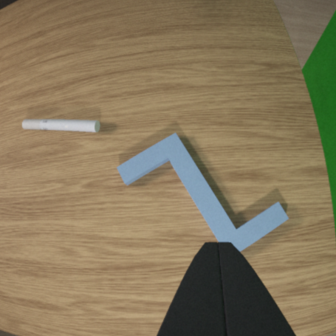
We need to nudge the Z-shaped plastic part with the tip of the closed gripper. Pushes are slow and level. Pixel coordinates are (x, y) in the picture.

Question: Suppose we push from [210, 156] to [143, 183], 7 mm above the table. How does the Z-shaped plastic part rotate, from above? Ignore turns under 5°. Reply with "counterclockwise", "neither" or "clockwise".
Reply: counterclockwise
